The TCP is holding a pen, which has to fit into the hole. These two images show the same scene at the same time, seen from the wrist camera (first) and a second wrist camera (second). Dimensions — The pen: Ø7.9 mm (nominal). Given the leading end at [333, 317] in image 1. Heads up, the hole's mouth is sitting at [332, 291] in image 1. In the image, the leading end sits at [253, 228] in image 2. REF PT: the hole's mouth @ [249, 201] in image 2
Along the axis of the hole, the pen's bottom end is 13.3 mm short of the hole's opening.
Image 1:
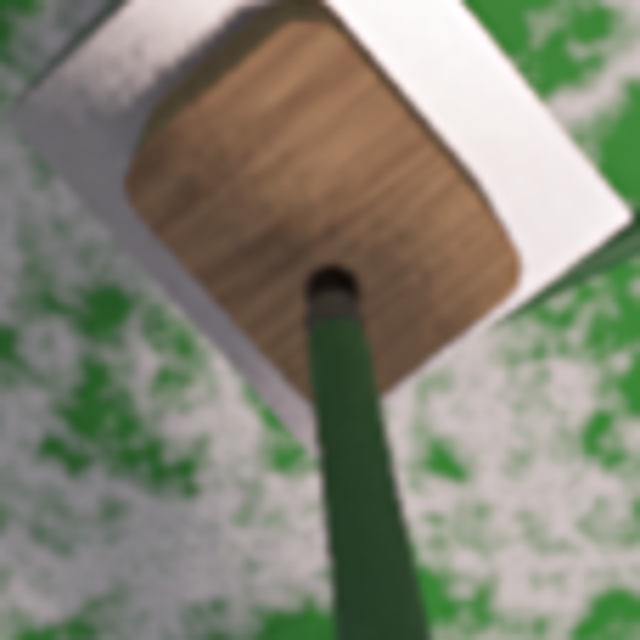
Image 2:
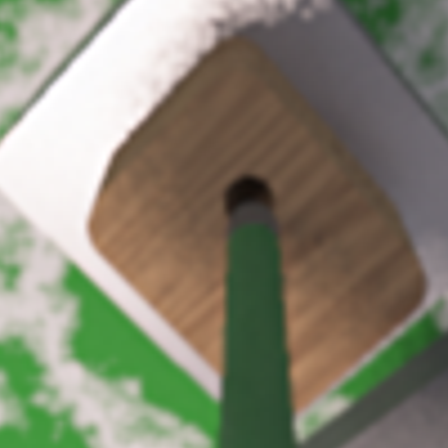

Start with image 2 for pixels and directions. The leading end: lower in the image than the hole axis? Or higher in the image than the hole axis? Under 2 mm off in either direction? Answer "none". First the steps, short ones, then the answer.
Leading end at [253, 228], hole at [249, 201]
Gap along the axis ≈ 13.3 mm
Pushed straight in, it lands at [251, 205]
Its miss has a component of 3.8 px down in the image
Scale that way ≈ 6.4 px/mm
Offset = 3.8 / 6.4 = 0.6 mm
Final answer: none

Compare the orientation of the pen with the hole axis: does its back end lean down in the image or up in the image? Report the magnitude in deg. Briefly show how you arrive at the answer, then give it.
Leading end at [253, 228]
50 mm back along its center line: [255, 344]
If it were straight, that would be at [261, 344]
The difference has a component of 0.8 px up in the image
At about 8.17 px/mm, that's 0.8 / 8.17 = 0.1 mm
Its back end leans asin(0.1 / 50) = 0° that way
Final answer: 0°
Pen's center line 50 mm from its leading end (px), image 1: [357, 470]
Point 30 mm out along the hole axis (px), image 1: [341, 364]
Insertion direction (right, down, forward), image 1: [0.05, -0.32, 0.95]
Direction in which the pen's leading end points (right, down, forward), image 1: [0.03, -0.32, 0.95]
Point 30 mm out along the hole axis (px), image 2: [252, 256]
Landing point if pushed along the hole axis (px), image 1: [329, 287]

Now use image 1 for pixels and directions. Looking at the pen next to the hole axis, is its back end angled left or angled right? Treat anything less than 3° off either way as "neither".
neither
